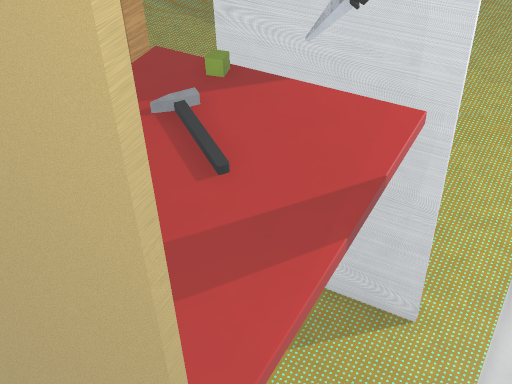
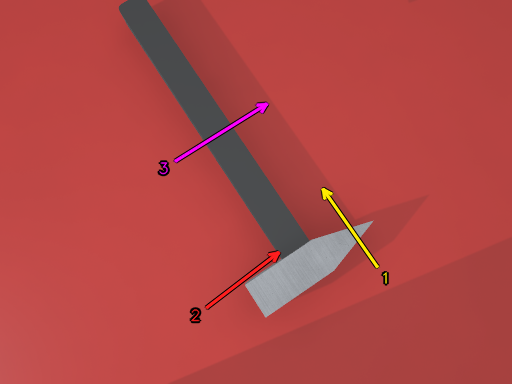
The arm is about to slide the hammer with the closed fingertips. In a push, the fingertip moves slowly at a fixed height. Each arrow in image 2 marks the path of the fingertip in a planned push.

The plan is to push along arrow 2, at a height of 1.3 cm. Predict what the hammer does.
It slides along with almost no turn.
